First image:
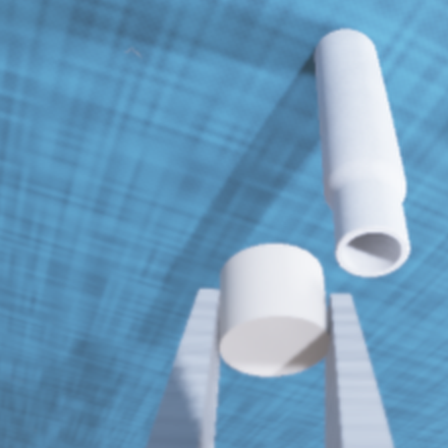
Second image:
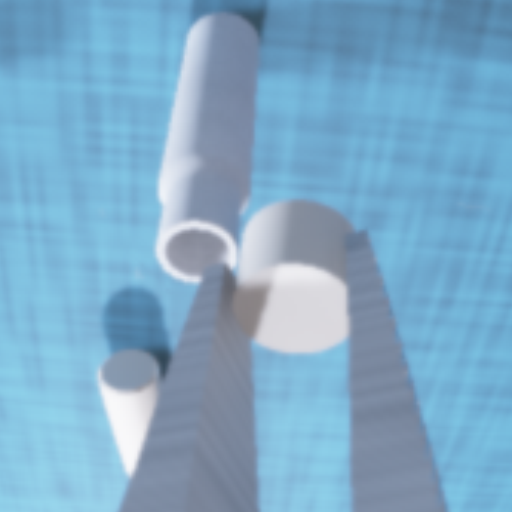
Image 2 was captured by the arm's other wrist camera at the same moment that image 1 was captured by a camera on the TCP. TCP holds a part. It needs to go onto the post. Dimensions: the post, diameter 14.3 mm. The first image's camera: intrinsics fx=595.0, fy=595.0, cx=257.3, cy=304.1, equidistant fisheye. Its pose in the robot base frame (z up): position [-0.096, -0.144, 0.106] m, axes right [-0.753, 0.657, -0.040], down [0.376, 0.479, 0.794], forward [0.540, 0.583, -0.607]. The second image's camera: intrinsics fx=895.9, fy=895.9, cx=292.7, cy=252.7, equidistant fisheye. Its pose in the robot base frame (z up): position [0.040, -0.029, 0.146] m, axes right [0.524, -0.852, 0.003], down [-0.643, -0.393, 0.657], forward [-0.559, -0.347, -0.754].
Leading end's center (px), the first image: x=270, y=277
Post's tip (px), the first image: x=372, y=253
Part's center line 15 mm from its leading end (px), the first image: x=275, y=345
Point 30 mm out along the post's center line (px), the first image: x=386, y=390
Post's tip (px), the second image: x=197, y=253
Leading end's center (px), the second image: x=301, y=243
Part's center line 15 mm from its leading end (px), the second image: x=294, y=309
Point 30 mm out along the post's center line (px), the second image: x=182, y=384
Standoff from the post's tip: 5.8 mm
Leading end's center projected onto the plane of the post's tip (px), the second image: x=301, y=221
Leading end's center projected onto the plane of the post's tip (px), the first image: x=271, y=254
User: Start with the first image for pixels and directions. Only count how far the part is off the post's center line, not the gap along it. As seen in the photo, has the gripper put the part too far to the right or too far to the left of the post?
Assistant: It has put it too far to the left.
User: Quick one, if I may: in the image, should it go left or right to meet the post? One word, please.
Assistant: right
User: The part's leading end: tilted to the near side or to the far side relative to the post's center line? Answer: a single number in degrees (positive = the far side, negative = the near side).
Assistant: -1
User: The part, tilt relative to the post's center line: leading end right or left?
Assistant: Left
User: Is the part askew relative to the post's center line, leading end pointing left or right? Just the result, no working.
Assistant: Left
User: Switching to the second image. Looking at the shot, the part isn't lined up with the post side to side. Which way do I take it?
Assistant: Left
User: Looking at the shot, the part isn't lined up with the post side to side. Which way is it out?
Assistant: Right
